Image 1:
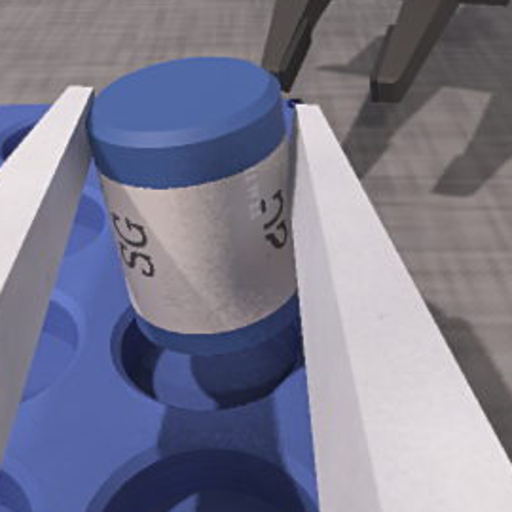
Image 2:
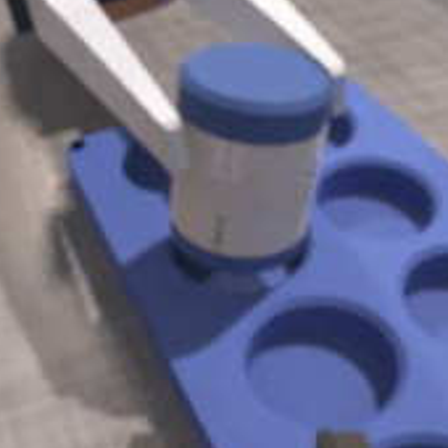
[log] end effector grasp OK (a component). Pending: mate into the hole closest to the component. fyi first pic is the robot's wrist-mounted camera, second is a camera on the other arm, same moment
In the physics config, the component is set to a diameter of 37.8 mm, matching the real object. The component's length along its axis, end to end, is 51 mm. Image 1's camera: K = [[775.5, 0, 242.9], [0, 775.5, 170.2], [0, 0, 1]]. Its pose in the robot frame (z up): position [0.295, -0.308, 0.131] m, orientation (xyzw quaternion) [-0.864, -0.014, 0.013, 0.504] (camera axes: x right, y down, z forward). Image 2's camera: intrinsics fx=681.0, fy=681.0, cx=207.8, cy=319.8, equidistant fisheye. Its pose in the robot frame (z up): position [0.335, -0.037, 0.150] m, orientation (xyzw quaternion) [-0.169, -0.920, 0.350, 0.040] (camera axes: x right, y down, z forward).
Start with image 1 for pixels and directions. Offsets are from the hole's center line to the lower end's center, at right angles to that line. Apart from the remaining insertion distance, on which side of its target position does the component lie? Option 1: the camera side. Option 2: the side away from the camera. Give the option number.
2
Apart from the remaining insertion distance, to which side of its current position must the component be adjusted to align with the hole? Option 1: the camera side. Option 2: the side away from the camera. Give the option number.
1
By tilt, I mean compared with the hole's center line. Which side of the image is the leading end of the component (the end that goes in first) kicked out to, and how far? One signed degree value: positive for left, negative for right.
-7°
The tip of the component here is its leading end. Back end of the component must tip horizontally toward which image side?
Right
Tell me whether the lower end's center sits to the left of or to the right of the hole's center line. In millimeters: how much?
Right, 3 mm
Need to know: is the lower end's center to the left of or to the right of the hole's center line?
Right
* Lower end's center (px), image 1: [221, 302]
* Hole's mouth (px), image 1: [209, 335]
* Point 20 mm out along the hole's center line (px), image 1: [207, 262]
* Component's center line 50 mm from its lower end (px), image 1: [181, 97]
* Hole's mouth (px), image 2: [239, 239]
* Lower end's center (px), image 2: [236, 234]
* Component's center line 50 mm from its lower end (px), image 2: [256, 74]
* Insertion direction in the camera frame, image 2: [0.04, 0.66, 0.75]
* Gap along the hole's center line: 6 mm
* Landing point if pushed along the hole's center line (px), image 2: [236, 250]
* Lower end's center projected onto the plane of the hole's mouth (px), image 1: [221, 323]
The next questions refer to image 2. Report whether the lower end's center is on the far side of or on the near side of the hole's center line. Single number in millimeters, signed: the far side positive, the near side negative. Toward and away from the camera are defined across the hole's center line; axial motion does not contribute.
-5
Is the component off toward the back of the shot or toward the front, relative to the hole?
Toward the front
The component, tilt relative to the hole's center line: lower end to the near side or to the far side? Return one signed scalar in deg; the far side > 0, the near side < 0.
-3
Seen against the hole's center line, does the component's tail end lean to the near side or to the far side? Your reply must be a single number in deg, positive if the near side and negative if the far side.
-3
